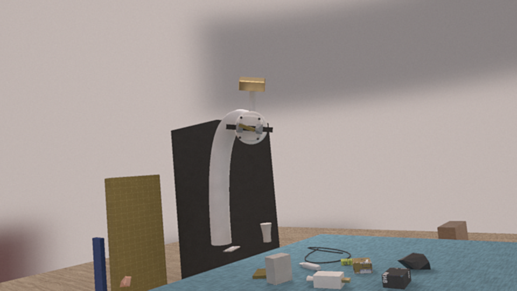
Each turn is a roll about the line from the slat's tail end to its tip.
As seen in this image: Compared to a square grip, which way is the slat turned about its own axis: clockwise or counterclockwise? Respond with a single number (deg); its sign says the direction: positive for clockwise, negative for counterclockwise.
15
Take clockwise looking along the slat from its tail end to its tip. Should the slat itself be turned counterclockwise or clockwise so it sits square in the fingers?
clockwise
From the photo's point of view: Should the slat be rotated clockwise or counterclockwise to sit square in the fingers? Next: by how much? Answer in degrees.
counterclockwise, 15°
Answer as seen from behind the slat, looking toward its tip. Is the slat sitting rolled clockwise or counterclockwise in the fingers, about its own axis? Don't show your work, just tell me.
counterclockwise
